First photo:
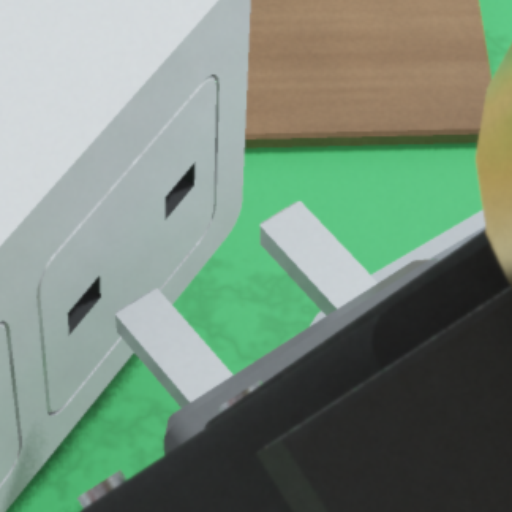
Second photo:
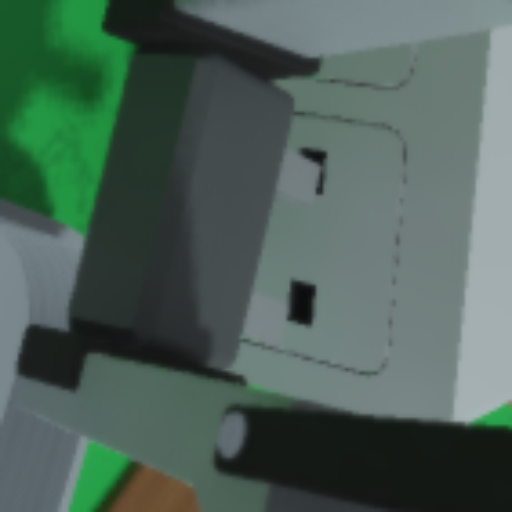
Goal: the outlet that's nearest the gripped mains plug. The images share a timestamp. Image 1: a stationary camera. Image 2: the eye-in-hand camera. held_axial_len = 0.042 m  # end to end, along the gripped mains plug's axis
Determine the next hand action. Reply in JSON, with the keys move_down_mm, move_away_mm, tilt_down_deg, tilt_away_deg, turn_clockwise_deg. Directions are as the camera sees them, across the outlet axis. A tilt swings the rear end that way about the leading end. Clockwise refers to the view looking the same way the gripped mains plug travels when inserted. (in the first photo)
{"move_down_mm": 2.4, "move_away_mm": 3.5, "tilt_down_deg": -18, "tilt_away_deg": 11, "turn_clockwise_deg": 3}

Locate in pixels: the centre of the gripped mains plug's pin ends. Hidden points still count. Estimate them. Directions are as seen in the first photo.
(207, 263)

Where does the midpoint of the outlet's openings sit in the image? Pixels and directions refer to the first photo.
(133, 246)

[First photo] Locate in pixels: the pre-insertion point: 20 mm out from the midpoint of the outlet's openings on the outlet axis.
(266, 316)

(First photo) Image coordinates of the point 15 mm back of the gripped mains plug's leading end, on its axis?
(280, 344)

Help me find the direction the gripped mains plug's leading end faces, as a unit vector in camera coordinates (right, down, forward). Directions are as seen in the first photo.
[-0.58, -0.67, 0.46]

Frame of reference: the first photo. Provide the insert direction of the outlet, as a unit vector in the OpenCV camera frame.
[-0.84, -0.44, 0.32]

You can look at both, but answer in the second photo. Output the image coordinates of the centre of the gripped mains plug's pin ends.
(291, 254)

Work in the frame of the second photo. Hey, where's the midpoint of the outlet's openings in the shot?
(306, 237)

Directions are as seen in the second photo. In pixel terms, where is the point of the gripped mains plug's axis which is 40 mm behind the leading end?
(140, 190)

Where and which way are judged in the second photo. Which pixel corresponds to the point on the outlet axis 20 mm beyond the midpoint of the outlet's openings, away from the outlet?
(234, 256)

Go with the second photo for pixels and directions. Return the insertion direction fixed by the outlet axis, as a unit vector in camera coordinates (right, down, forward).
[0.68, -0.11, 0.72]

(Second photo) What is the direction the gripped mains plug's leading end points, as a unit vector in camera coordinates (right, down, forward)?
[0.64, 0.25, 0.73]

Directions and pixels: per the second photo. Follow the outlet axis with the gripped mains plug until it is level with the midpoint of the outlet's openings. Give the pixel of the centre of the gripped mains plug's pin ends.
(329, 243)

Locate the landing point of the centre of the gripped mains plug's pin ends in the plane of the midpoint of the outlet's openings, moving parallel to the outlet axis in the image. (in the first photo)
(133, 225)
